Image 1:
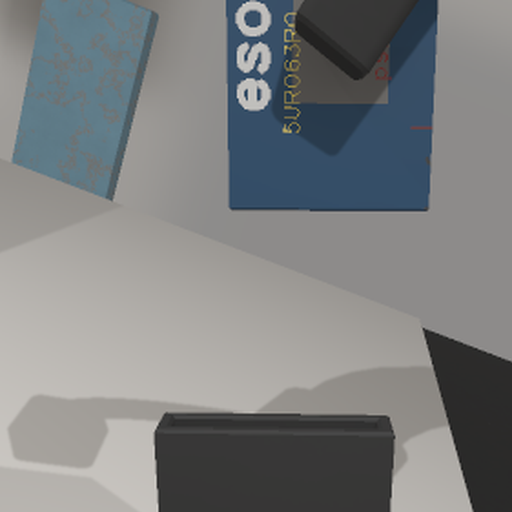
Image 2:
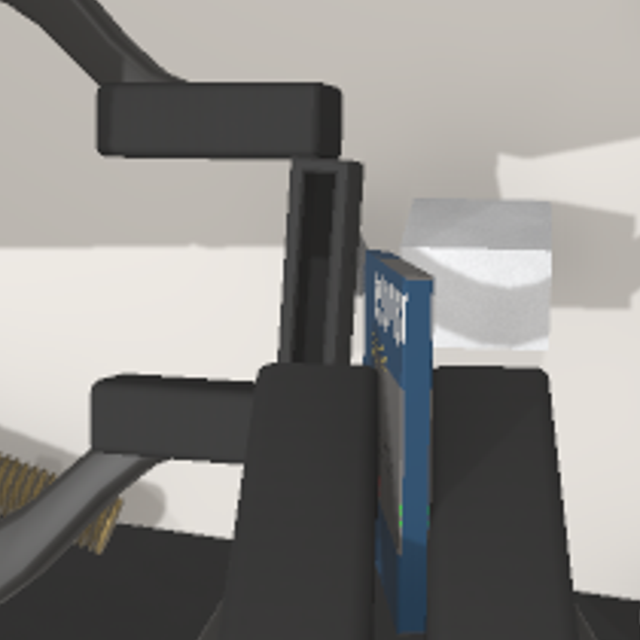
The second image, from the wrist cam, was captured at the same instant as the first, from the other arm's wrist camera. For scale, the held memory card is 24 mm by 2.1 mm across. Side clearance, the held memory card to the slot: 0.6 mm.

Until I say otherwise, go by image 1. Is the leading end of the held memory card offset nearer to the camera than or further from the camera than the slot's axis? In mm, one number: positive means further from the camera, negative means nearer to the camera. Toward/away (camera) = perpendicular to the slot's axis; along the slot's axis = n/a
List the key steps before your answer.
Leading end at [328, 210], slot at [275, 421]
Gap along the axis ≈ 24.3 mm
Pushed straight in, it lands at [323, 400]
Its miss has a component of 21.7 px further from the camera
Scale that way ≈ 2.58 px/mm
Offset = 21.7 / 2.58 = 8.4 mm
Answer: 8.4

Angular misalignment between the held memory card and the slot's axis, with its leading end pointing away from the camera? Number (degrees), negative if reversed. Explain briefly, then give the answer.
If it were straight, the held memory card would be seen about 86° from end-on
It's seen about 93° from end-on
Its rear end leans 93 - 86 = 7° further from the camera, so its leading end points nearer to the camera
Answer: -7

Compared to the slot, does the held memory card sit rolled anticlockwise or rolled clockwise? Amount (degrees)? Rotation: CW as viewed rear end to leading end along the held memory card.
3° anticlockwise

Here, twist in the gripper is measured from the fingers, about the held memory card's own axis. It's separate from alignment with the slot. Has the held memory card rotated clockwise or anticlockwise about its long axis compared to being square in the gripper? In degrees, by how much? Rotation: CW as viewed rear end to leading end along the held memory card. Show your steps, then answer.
Across its leading end, its midline runs from [229, 209] to [426, 211]
Square in the fingers, that would run from [229, 209] to [426, 211]
So it's rolled about 0°
Answer: 0°

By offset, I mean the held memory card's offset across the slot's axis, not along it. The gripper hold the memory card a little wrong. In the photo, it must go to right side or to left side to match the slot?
Left side
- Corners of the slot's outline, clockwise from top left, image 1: [174, 415], [377, 418], [379, 428], [170, 425]
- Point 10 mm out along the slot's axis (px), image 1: [275, 342]
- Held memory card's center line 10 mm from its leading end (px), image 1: [330, 122]
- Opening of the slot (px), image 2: [312, 286]
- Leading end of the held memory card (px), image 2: [374, 381]
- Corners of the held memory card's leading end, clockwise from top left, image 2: [365, 250], [387, 250], [383, 511], [360, 511]
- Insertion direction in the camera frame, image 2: [0.01, -0.02, 1.00]
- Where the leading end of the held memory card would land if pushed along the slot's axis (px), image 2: [384, 347]

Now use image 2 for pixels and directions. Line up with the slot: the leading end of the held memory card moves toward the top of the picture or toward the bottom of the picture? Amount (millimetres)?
6.7 mm up

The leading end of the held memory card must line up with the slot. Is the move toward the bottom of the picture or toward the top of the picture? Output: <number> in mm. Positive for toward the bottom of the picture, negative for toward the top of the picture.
-6.7
